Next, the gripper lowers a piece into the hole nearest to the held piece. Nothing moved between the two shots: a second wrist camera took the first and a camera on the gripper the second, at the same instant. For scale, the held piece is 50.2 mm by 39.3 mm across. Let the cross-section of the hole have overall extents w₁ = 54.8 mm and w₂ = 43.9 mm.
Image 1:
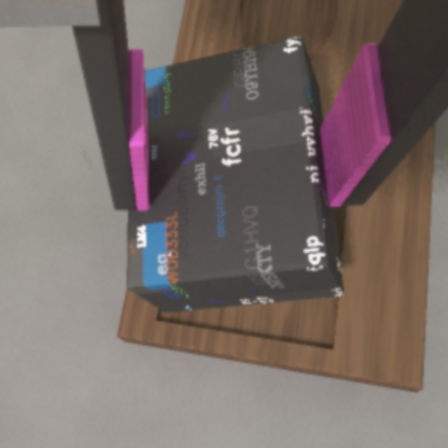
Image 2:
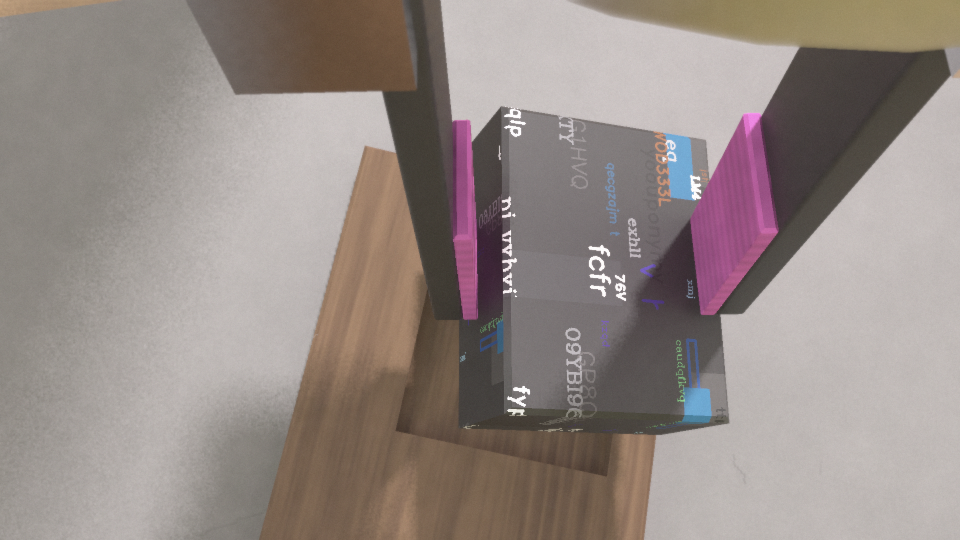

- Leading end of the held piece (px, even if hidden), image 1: (245, 198)
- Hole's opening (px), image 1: (256, 229)
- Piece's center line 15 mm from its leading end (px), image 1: (227, 172)
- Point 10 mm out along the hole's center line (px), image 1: (254, 216)
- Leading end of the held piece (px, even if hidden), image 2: (557, 296)
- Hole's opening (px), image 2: (525, 325)
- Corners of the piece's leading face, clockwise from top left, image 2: (463, 163), (638, 188), (652, 430), (462, 423)
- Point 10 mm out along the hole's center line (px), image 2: (535, 312)
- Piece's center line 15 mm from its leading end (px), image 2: (593, 275)
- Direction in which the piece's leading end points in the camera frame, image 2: [-0.33, 0.26, 0.90]
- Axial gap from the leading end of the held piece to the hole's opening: 23 mm
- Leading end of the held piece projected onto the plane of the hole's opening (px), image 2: (532, 327)
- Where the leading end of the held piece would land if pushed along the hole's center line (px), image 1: (250, 228)

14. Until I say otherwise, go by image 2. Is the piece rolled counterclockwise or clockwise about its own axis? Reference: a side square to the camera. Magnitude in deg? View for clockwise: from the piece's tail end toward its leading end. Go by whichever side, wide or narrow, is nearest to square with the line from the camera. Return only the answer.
31 degrees clockwise

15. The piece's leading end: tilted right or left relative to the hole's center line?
Left

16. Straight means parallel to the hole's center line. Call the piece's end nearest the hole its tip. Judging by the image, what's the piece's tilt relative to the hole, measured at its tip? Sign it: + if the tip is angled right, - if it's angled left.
-11°

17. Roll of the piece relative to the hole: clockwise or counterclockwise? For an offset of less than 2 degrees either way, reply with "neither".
Counterclockwise

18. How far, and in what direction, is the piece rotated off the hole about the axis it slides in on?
12 degrees counterclockwise

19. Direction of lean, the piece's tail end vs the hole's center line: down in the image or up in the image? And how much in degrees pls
2 degrees down

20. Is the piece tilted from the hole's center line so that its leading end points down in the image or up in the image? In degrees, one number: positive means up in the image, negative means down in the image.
2

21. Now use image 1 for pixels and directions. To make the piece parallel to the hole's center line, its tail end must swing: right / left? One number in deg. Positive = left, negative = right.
-11

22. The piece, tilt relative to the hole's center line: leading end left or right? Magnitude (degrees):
11 degrees right
